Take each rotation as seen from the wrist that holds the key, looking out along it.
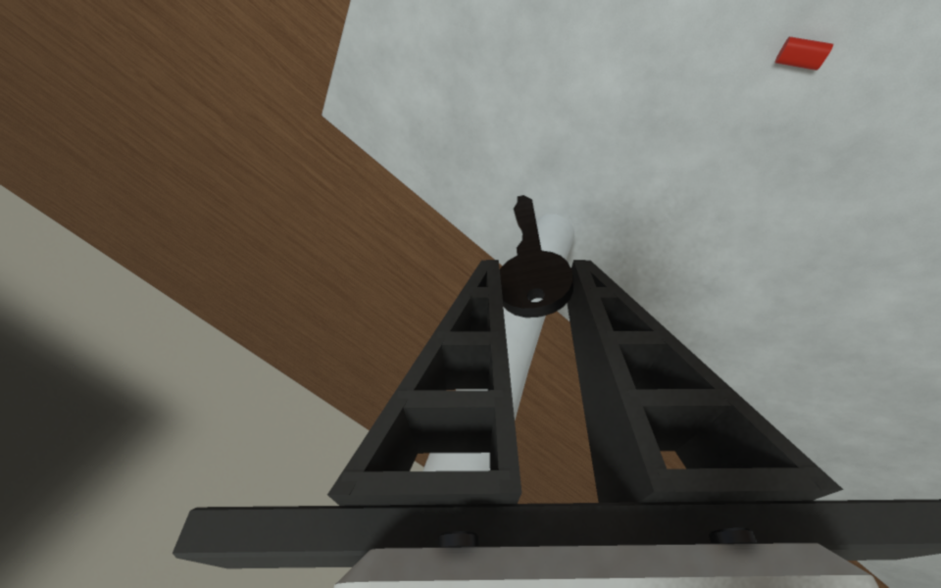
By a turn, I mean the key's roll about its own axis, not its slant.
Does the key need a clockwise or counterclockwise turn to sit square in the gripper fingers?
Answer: Clockwise

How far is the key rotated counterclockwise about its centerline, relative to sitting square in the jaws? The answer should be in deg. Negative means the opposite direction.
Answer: 15
